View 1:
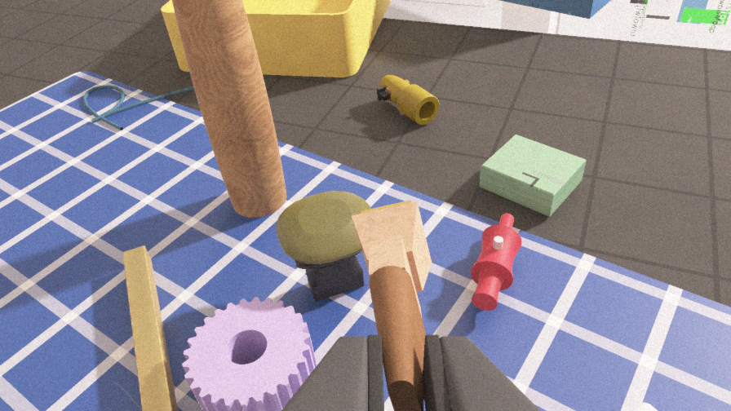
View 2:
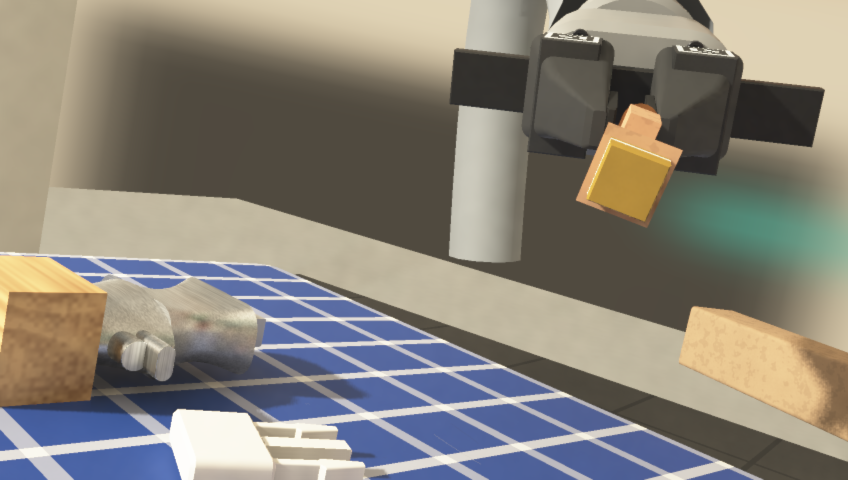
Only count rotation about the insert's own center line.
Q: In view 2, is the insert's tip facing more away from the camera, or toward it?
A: Toward

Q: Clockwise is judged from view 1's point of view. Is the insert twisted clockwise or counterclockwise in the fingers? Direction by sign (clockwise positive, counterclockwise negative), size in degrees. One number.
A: -14
